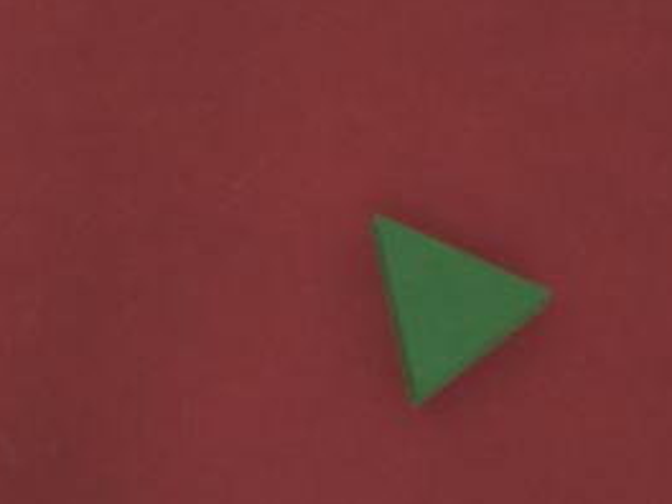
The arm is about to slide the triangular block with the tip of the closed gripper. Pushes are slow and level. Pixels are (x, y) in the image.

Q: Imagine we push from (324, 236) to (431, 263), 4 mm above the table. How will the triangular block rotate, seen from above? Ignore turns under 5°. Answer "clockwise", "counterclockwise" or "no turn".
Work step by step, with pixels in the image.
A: In the image, it goes mostly right.
The center of mass is at (444, 302).
The push's line passes above the center of mass.
Pushing right, above the center of mass, turns it clockwise.
Answer: clockwise
